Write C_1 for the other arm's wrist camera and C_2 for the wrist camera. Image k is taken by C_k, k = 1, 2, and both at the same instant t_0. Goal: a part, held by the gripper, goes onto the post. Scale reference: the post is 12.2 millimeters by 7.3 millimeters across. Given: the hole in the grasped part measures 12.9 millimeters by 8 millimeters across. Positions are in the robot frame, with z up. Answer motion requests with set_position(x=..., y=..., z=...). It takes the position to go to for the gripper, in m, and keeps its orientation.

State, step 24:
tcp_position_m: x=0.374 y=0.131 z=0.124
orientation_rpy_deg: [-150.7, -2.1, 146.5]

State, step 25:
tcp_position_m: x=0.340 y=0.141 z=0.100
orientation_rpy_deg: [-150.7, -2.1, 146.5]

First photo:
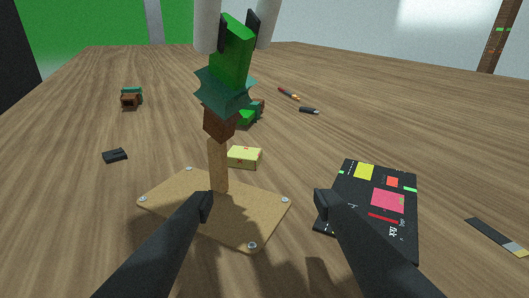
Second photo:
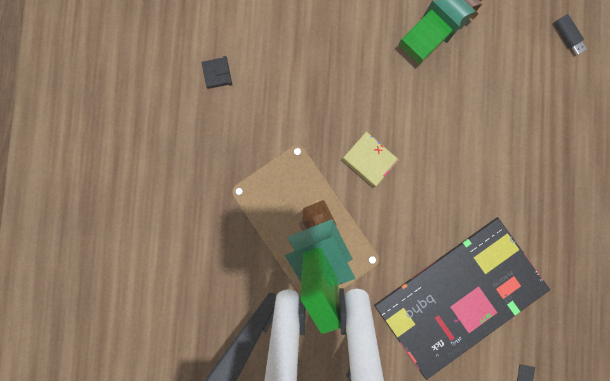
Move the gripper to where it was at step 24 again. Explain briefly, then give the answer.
Now at x=0.340 y=0.141 z=0.100
Move by x=0.034 y=-0.010 z=0.024
x: 0.340 + 0.034 = 0.374
y: 0.141 - 0.010 = 0.131
z: 0.100 + 0.024 = 0.124
Final answer: set_position(x=0.374, y=0.131, z=0.124)
